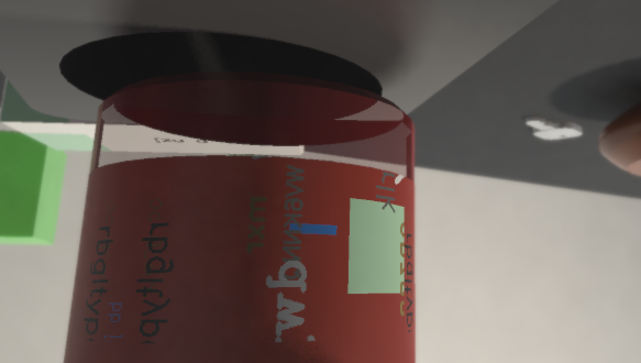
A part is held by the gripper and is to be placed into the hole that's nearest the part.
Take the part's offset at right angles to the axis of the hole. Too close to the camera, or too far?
Too close.
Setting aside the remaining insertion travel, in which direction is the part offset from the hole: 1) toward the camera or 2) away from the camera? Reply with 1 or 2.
1
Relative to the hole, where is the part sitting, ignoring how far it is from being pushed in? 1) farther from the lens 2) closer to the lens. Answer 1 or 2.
2
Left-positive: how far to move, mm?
6.8 mm
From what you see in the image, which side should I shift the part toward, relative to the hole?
The left
